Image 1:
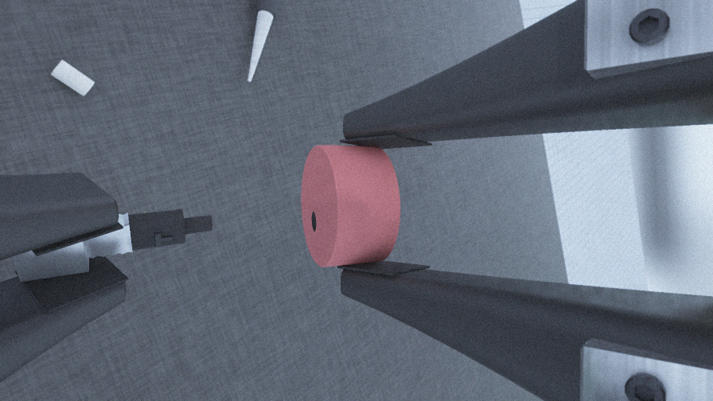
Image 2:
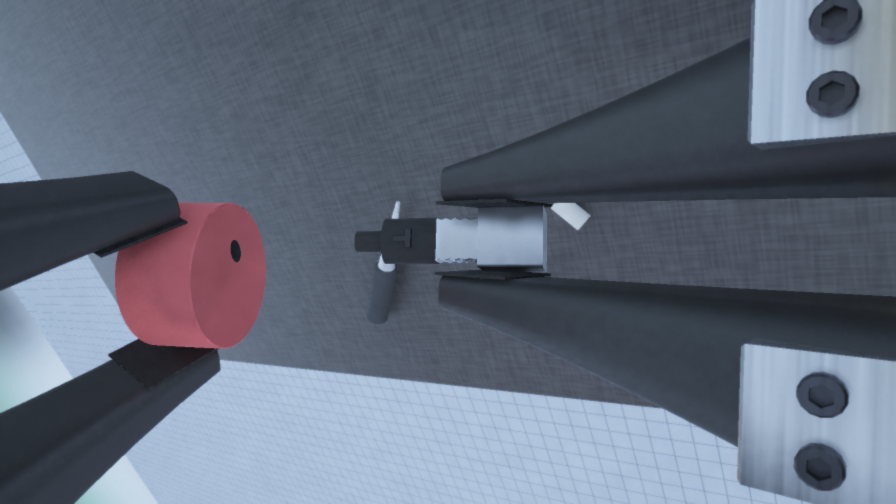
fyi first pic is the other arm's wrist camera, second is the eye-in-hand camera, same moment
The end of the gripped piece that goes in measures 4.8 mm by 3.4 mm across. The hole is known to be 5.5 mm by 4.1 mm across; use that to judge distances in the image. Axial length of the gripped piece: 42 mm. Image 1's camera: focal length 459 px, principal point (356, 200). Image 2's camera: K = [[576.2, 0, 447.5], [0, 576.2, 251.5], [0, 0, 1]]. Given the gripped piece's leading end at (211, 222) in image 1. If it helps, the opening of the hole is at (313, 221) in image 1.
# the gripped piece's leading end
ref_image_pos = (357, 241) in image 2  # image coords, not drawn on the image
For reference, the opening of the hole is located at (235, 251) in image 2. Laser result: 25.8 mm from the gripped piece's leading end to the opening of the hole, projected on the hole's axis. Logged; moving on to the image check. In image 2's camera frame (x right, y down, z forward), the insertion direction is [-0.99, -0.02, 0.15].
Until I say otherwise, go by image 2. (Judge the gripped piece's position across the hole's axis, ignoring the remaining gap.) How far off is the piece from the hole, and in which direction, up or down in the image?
2.7 mm up
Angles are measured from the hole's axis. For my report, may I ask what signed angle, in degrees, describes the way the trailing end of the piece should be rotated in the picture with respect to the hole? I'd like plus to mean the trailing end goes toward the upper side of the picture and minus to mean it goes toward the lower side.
-1.6°
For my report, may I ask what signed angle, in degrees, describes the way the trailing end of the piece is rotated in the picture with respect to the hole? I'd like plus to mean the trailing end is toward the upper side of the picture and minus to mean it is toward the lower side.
+1.6°
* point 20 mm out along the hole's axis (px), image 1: (237, 225)
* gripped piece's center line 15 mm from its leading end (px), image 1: (148, 230)
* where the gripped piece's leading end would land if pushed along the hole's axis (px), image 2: (249, 239)
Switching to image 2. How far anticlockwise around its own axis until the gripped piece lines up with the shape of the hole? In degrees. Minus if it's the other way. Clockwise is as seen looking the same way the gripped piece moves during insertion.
43.6
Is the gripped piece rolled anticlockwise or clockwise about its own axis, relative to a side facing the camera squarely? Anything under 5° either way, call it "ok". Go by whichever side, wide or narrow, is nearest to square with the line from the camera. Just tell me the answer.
clockwise
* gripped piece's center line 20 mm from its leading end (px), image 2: (443, 240)
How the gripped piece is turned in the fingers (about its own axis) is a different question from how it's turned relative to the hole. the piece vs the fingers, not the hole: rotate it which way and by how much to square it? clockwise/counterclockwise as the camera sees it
counterclockwise, 8.9°
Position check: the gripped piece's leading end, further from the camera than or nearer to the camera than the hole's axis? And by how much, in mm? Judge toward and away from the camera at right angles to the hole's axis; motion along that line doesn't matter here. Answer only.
further, 6.2 mm
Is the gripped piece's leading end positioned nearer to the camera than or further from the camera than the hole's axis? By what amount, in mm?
further, 6.2 mm
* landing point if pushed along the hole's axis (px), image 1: (306, 217)
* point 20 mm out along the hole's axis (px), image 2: (321, 253)
